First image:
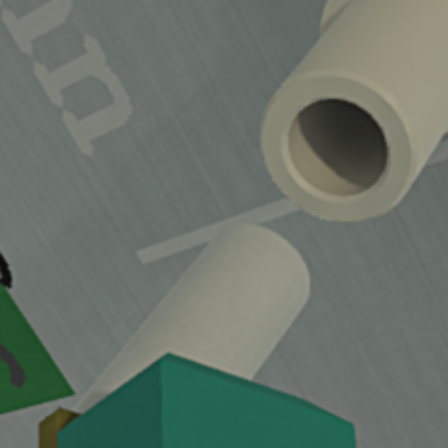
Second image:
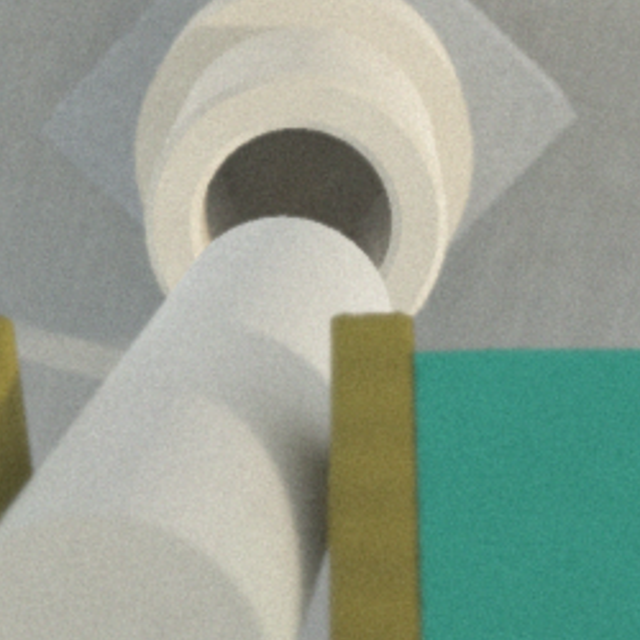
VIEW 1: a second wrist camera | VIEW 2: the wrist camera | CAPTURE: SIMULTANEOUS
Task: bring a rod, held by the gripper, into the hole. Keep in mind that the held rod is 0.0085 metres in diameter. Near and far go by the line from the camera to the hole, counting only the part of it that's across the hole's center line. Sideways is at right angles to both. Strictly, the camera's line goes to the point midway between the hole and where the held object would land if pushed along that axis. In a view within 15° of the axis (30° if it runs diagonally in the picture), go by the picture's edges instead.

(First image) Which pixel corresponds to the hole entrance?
(335, 151)

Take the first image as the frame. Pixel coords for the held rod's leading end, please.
(258, 273)

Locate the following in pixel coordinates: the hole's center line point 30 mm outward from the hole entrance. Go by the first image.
(184, 358)

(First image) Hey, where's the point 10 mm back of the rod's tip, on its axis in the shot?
(196, 353)

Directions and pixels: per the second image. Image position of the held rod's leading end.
(283, 324)

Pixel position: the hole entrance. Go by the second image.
(296, 224)

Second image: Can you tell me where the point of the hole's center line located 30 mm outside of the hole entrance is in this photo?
(278, 378)

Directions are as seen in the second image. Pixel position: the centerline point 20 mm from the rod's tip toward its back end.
(216, 455)

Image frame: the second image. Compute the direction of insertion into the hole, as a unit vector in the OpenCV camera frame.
[0.00, -0.19, 0.98]

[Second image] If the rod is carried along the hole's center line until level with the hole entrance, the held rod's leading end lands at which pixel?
(293, 240)

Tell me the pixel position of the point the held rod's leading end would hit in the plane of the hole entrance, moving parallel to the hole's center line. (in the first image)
(339, 158)

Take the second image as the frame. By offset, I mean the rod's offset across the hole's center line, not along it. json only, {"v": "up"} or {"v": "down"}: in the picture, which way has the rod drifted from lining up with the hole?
{"v": "down"}

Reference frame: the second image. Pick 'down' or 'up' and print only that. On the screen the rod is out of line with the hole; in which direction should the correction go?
up

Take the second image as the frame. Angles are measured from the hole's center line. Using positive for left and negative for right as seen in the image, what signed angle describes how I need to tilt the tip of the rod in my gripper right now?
4.7°

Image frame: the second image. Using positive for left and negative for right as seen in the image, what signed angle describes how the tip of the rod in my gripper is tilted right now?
-4.7°
